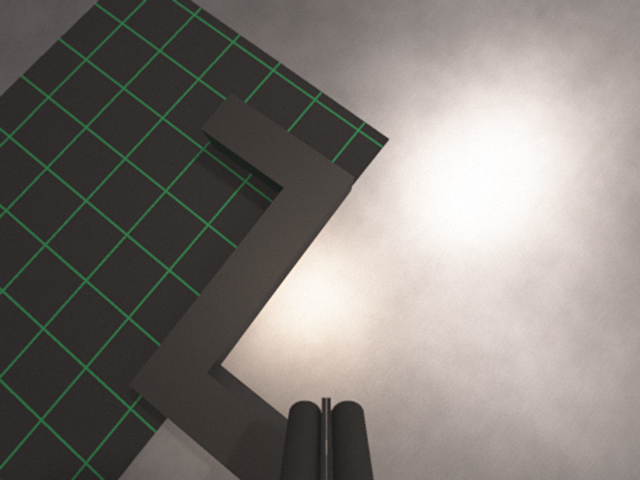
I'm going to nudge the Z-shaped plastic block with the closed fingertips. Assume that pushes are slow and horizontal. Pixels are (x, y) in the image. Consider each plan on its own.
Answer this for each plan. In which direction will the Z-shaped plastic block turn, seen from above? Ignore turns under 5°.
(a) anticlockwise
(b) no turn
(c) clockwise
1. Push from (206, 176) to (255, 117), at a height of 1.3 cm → c
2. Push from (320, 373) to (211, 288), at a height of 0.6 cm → c
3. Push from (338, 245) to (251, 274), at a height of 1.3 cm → a
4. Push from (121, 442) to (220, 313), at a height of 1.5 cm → b
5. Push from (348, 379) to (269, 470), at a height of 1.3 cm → c
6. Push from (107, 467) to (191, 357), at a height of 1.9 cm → b
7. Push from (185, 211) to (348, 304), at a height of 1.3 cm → c
